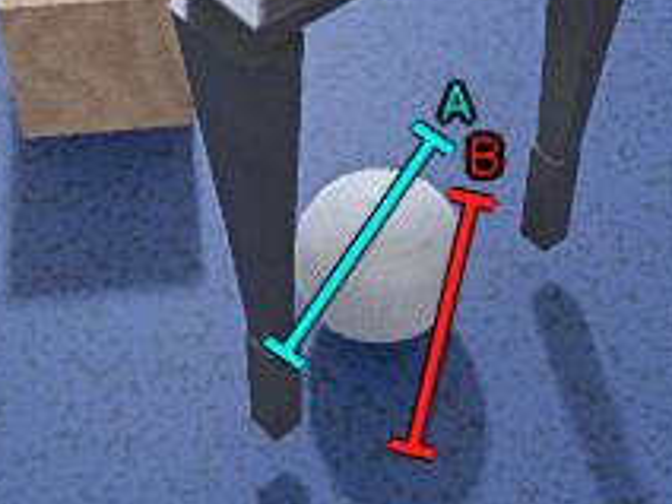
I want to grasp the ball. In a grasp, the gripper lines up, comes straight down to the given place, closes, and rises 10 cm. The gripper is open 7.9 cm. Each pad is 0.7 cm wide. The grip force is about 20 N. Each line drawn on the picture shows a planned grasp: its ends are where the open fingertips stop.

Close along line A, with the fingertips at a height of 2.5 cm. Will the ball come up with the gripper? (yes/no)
yes
